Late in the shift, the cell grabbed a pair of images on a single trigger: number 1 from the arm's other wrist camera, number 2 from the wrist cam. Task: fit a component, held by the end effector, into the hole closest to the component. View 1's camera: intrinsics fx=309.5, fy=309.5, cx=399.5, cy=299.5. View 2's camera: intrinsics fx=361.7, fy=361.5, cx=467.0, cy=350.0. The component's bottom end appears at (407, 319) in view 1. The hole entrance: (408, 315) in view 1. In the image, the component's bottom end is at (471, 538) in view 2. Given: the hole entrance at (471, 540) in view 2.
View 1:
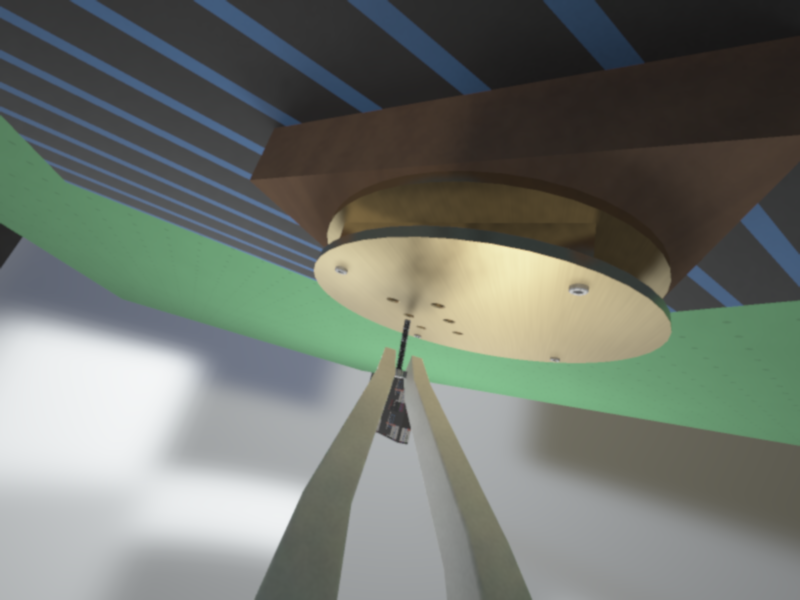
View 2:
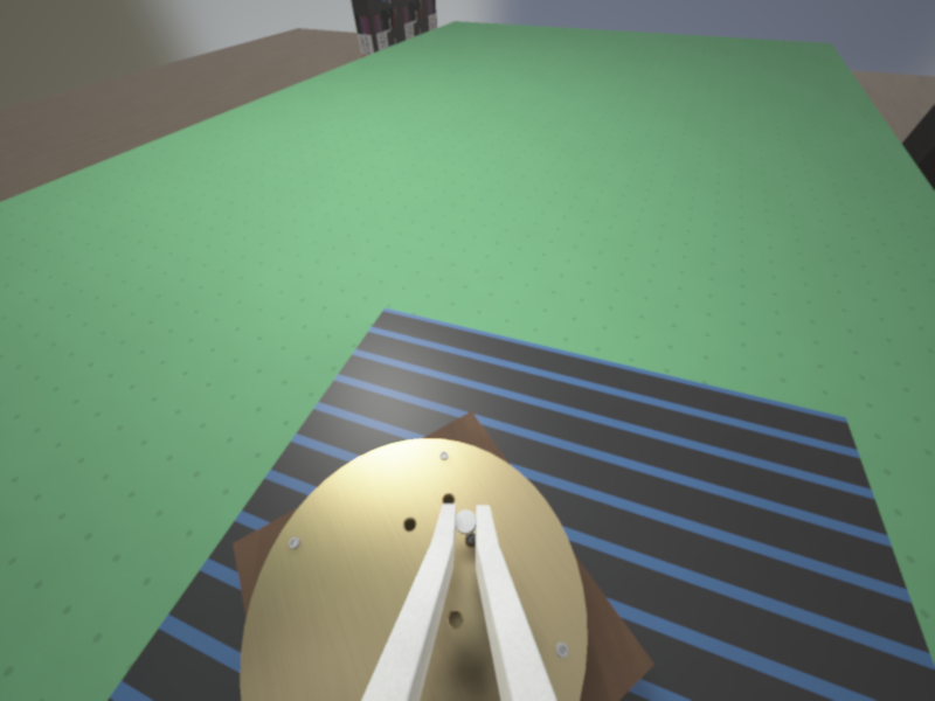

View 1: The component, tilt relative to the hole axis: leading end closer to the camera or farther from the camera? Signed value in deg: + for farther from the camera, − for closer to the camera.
-1
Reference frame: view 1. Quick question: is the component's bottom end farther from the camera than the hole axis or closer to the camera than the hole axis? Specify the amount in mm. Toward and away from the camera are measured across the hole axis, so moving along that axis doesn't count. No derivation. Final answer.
0.0 mm
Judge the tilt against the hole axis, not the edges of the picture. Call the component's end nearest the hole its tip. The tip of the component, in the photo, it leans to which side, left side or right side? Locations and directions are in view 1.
left
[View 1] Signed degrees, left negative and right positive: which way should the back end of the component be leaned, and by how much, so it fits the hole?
-4°
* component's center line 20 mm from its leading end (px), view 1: (399, 367)
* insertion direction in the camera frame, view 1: [0.25, -0.92, 0.29]
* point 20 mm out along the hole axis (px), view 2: (470, 526)
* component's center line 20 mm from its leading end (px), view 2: (466, 524)
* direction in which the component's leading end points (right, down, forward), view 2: [0.09, 0.64, 0.76]
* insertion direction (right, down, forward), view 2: [0.02, 0.64, 0.77]
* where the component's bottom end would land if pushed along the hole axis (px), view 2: (471, 540)
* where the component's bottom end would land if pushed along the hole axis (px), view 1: (409, 315)
